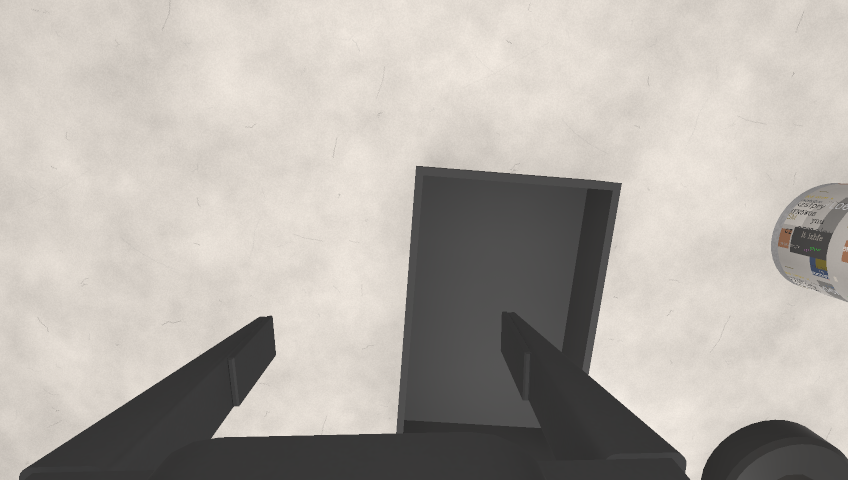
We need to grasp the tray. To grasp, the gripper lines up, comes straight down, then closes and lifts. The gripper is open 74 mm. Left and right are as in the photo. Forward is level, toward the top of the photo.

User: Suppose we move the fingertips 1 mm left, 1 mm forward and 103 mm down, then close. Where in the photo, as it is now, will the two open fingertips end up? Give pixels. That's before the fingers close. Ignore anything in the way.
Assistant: (333, 256) and (461, 254)

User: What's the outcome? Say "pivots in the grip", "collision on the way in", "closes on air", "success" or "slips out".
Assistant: success
